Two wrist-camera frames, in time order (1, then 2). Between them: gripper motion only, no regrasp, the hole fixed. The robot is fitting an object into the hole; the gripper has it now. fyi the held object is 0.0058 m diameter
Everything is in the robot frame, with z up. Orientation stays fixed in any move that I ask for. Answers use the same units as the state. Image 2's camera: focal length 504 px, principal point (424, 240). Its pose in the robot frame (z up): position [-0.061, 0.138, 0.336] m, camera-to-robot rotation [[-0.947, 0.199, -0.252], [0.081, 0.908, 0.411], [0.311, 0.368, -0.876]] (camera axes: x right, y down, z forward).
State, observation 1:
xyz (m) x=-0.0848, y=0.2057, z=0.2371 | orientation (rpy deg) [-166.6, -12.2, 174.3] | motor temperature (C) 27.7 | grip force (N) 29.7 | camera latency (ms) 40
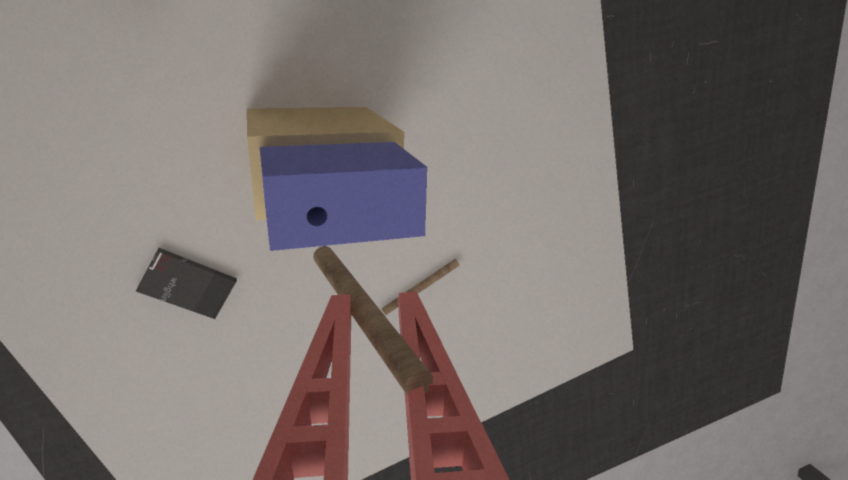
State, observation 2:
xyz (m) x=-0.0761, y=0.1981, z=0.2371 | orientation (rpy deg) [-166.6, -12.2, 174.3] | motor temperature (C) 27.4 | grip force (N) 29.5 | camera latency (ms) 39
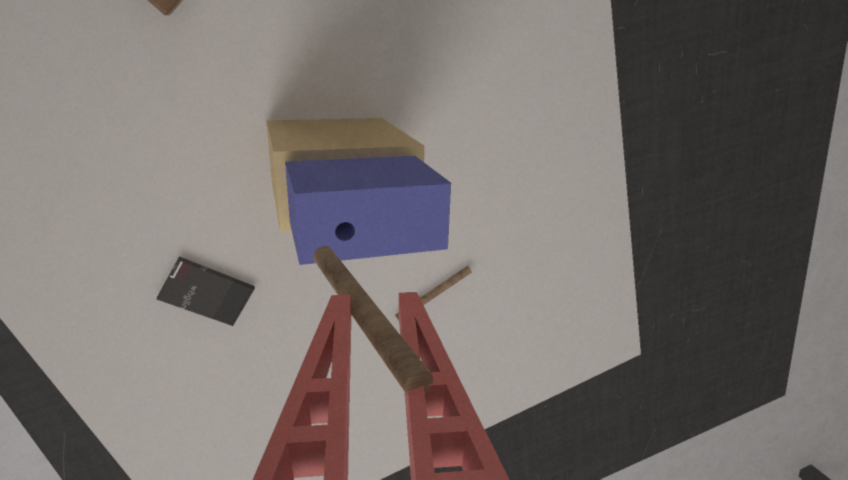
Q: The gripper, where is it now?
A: x=-0.0761, y=0.1981, z=0.2371
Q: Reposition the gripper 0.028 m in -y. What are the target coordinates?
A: x=-0.0761, y=0.1701, z=0.2371
